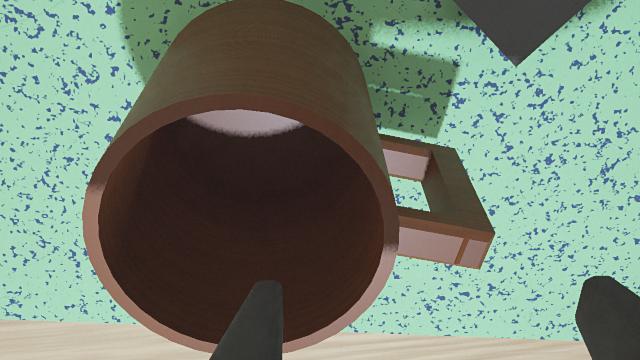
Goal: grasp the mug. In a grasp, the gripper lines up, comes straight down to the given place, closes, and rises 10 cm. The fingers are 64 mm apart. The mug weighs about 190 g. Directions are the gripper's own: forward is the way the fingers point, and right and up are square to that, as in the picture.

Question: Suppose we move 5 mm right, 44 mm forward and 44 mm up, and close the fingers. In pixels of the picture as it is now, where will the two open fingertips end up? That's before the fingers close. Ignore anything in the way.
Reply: (303, 40) and (566, 38)

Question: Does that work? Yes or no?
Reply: No

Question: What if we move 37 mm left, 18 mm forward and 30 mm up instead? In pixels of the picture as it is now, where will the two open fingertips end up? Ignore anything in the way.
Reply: (106, 145) and (403, 142)

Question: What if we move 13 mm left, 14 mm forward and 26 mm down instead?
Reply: (236, 348) and (487, 344)

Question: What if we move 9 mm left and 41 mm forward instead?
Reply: (253, 204) and (488, 202)
